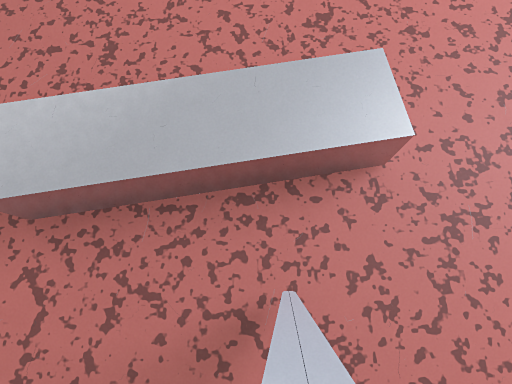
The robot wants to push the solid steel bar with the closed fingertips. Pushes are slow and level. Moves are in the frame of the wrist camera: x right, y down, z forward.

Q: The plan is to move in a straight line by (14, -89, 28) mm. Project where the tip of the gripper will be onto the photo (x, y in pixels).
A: (310, 100)

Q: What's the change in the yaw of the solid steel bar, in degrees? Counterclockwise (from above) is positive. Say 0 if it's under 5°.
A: 22
